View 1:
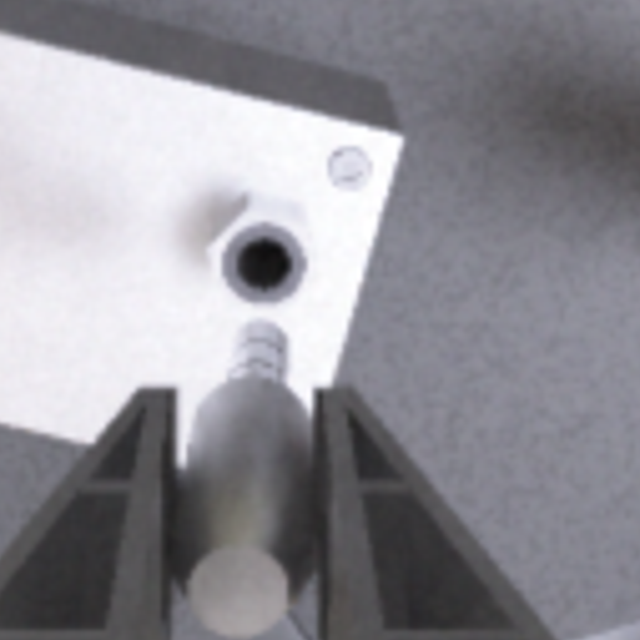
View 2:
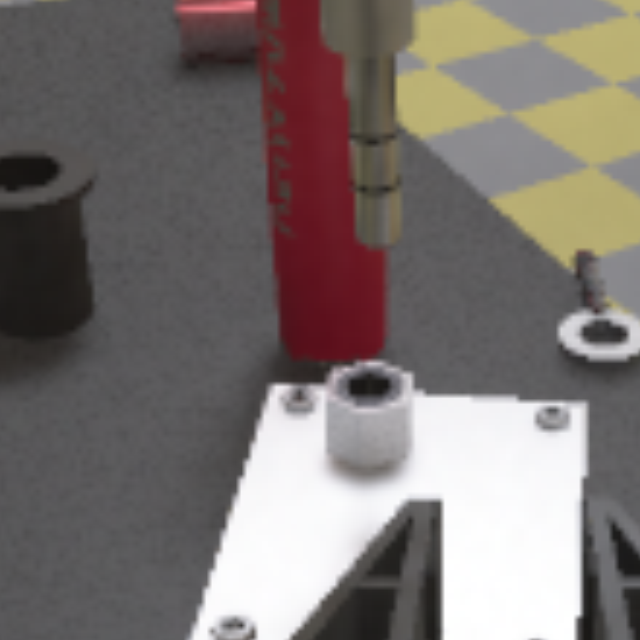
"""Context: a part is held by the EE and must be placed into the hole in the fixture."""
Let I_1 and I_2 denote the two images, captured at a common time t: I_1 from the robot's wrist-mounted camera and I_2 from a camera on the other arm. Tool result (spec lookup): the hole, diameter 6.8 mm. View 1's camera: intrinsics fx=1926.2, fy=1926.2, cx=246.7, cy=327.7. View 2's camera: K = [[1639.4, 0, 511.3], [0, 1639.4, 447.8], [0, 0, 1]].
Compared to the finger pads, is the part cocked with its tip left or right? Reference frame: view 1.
Right
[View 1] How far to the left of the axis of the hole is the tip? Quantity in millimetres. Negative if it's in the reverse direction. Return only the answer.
1
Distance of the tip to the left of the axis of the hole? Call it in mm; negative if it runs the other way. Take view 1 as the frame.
1
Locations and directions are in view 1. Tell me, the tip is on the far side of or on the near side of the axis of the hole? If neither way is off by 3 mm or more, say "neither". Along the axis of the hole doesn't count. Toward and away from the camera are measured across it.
neither
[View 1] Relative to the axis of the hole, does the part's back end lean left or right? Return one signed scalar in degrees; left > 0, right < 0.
2
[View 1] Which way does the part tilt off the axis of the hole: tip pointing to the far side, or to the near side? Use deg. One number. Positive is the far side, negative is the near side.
2
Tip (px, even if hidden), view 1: (260, 343)
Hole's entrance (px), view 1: (263, 264)
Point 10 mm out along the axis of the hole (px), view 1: (264, 288)
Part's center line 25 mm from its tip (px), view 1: (254, 417)
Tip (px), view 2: (379, 240)
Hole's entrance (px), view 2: (369, 386)
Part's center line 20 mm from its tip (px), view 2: (372, 108)
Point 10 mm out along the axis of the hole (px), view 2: (368, 329)
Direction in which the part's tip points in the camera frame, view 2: [0.00, 0.78, 0.63]
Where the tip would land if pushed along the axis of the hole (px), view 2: (382, 387)
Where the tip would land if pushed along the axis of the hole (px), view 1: (259, 278)
